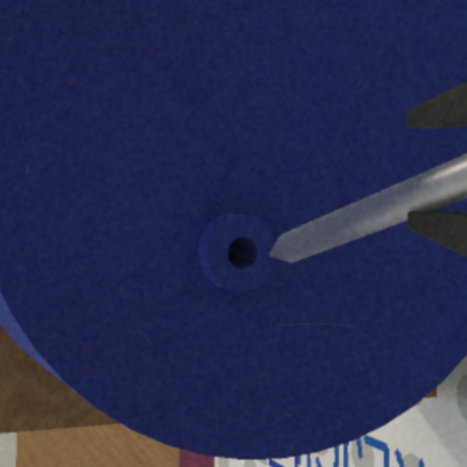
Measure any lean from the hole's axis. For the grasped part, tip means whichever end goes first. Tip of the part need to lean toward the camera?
Yes

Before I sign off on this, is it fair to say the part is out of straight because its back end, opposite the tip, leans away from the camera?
No

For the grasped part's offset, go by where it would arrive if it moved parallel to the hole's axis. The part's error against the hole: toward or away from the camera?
Away

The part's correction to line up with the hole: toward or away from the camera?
Toward

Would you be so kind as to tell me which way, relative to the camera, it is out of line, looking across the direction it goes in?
Away from the camera

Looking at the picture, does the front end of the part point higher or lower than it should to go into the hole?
lower

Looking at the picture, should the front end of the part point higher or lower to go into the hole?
higher

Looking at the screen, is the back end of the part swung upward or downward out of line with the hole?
upward
